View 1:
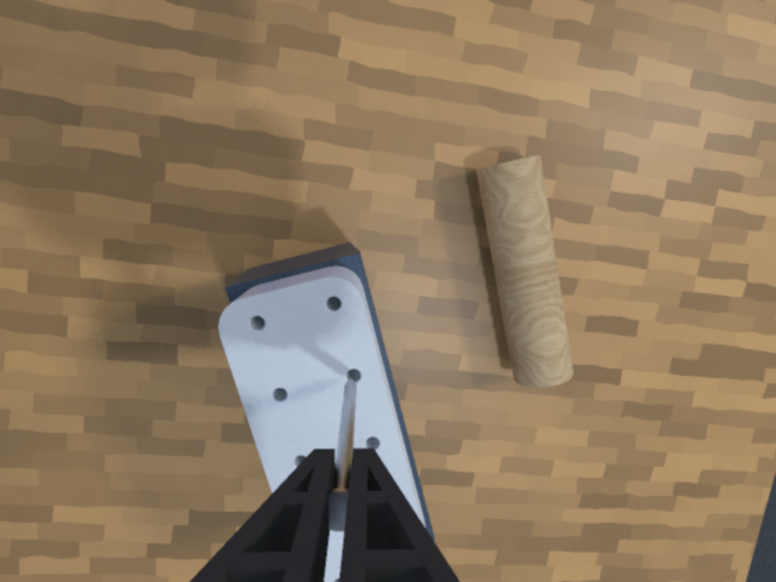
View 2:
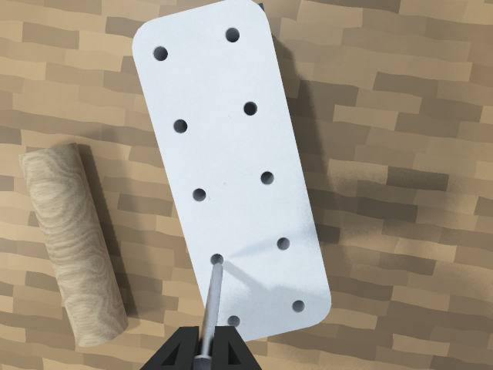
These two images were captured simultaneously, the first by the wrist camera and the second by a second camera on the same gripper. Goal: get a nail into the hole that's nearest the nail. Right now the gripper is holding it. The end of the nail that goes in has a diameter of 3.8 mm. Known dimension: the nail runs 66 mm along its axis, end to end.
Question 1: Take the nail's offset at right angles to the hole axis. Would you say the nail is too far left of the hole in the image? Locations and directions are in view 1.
Yes
